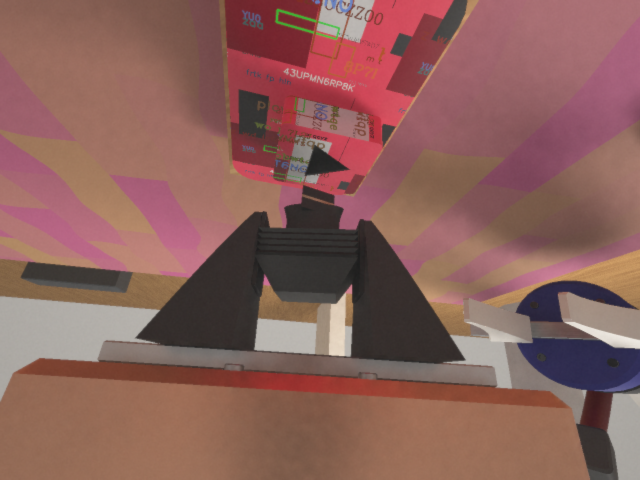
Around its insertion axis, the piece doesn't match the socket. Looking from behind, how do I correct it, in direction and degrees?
Clockwise by 17.3°

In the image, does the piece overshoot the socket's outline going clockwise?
No.

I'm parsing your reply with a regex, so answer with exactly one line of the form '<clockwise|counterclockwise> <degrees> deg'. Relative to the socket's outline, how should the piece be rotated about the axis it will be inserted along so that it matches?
clockwise 17.3 deg

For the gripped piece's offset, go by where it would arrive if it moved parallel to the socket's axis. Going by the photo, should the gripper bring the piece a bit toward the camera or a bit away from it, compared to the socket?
A bit toward the camera, 11.7 mm.

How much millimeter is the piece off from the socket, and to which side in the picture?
2.3 mm to the left

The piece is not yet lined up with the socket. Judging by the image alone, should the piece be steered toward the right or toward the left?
Toward the right
